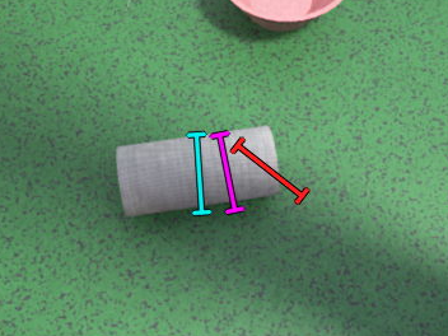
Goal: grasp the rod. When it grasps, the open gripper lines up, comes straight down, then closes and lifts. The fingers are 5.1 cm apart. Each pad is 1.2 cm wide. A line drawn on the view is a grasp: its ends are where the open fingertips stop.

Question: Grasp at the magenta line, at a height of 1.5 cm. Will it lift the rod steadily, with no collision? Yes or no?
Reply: Yes
